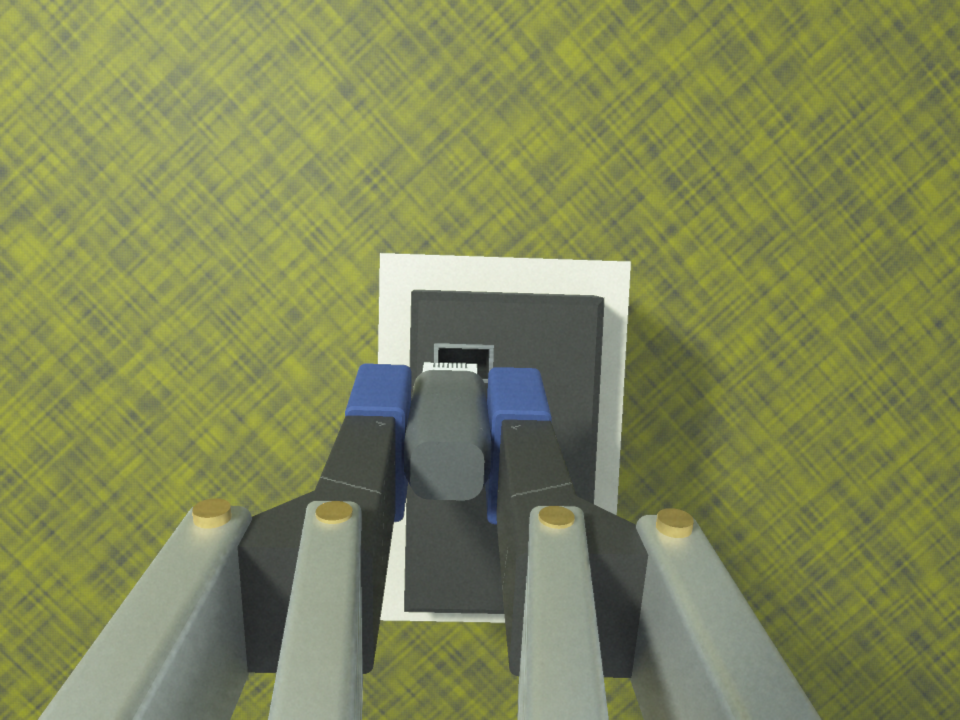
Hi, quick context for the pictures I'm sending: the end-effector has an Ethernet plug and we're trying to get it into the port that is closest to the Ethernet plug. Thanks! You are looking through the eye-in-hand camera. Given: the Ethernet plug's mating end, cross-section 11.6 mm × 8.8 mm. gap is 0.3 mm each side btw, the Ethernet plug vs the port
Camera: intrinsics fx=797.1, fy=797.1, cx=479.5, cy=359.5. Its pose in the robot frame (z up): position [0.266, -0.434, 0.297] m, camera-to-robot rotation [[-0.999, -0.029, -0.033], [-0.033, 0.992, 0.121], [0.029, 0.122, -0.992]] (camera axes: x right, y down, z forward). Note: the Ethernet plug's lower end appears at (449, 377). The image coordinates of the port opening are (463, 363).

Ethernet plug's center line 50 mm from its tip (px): (447, 467)
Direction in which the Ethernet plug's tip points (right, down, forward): [-0.03, -0.27, 0.96]
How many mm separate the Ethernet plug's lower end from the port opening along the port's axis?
Hard to tell from nearly end-on: probably 2 to 22 mm. A look from the side would settle it.
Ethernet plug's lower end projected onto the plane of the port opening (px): (450, 369)
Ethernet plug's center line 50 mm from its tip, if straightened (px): (447, 421)
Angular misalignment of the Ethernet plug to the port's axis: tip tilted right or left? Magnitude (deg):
0°
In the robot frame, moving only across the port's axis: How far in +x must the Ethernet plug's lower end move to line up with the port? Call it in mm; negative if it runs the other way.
-3.1
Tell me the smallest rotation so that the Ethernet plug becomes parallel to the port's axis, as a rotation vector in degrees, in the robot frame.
[9, 0, 0]
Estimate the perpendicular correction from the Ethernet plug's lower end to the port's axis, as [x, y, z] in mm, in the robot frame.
[-3.1, -1.6, 0.0]
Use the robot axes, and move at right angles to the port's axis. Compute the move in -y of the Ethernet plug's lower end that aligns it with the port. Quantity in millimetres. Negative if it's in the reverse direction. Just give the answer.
+1.6
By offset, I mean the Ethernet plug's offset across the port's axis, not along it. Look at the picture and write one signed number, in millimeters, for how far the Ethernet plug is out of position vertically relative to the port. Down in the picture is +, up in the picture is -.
+1.5 mm
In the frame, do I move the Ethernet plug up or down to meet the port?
up
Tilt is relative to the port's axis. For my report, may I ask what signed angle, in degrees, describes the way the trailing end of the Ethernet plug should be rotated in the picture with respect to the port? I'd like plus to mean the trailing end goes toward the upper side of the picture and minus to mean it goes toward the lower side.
+9°
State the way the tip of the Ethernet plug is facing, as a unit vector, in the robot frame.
[0.00, -0.15, -0.99]
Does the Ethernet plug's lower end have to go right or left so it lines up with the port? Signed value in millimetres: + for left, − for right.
-3.2
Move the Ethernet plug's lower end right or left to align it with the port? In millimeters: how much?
Right, 3.2 mm
